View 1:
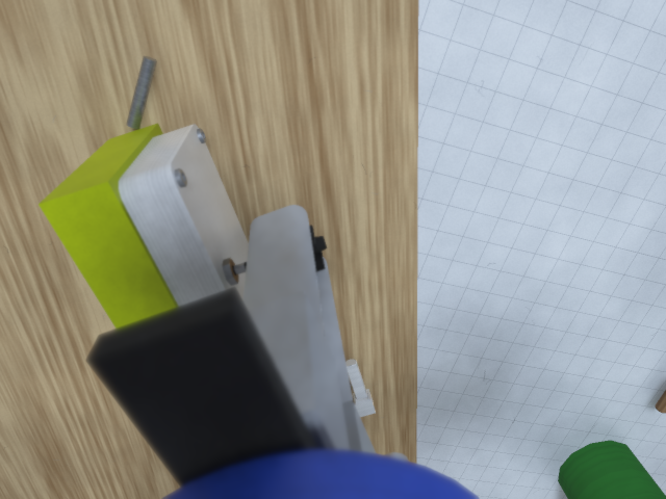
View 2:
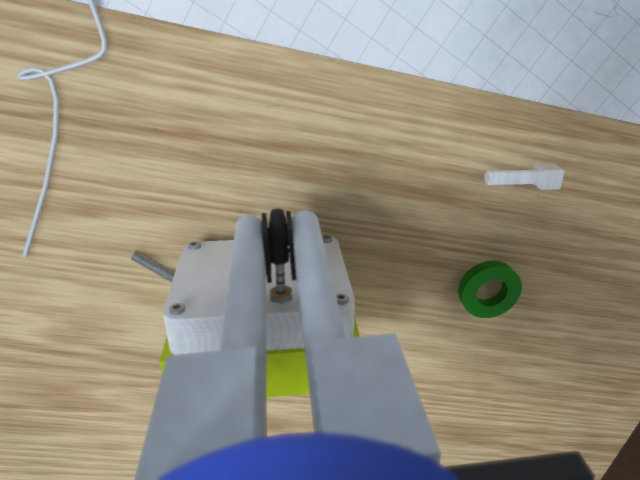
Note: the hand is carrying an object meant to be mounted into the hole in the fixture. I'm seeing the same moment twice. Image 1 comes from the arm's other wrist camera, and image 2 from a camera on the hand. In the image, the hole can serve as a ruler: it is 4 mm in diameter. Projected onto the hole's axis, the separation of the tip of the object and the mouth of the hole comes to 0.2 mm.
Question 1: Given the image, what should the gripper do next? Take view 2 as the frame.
It's lined up and straight, so slide it straight in.
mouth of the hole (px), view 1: (234, 270)
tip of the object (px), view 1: (234, 270)
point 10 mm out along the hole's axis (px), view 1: (260, 262)
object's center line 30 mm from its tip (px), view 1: (313, 245)
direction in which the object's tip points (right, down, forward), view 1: [-0.95, 0.30, 0.04]
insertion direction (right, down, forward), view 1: [-0.95, 0.30, 0.04]
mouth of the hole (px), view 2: (281, 291)
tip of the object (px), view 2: (281, 290)
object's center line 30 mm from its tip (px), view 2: (277, 222)
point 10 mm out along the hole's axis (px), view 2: (280, 269)
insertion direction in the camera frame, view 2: [0.00, 0.89, 0.46]
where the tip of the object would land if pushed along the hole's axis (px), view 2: (281, 291)
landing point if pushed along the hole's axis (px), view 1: (234, 270)
